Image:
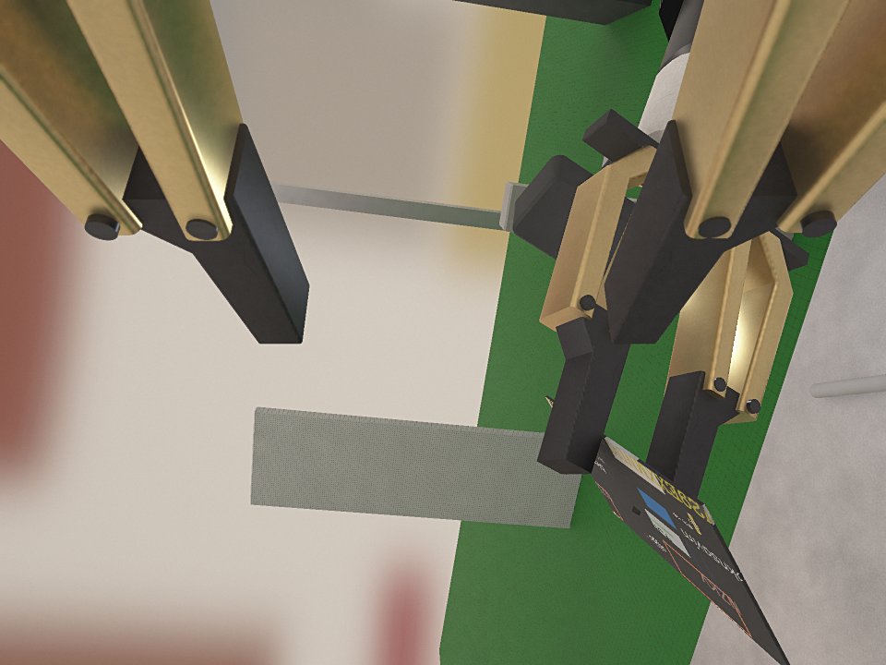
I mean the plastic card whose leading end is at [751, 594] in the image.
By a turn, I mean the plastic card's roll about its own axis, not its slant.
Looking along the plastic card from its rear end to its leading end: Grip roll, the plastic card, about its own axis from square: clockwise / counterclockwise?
Counterclockwise

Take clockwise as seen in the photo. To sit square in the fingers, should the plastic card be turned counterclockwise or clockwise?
Counterclockwise

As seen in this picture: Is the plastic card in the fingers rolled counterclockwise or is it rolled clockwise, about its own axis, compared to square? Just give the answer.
Clockwise

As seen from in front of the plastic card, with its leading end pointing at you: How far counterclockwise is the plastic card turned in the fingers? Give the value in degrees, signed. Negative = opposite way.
-27
